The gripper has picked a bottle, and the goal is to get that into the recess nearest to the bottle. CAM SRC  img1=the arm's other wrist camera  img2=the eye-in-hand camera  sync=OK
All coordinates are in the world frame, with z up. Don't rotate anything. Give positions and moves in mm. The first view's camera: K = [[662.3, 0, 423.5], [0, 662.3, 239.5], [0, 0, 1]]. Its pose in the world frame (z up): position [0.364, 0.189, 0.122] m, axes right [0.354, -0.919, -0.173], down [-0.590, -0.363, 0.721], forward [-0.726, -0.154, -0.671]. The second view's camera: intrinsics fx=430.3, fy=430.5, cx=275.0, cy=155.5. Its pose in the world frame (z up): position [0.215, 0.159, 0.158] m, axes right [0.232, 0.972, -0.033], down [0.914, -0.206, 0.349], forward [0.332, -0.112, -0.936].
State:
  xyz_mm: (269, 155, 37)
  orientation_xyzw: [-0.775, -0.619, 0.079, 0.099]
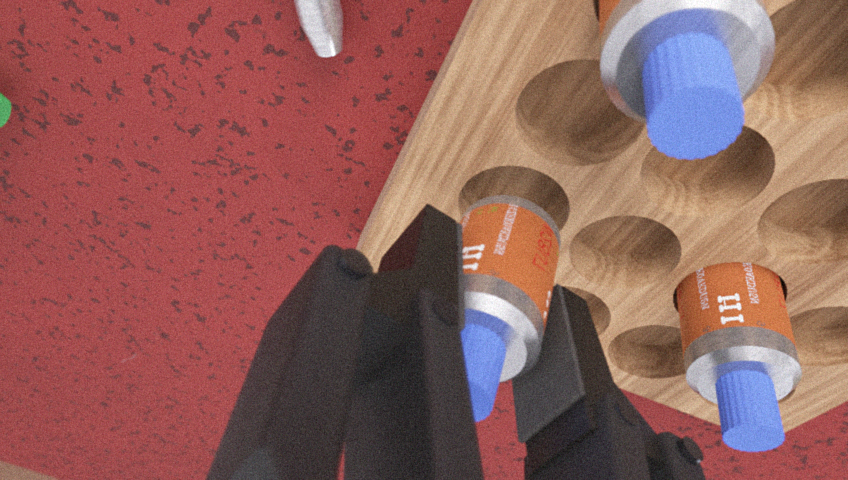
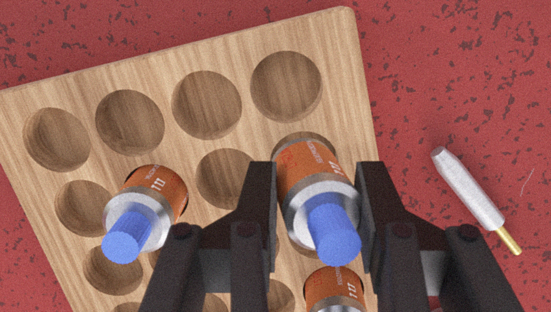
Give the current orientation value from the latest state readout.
[-0.775, -0.619, 0.079, 0.099]

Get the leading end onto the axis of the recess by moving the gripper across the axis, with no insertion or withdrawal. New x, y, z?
(271, 156, 37)
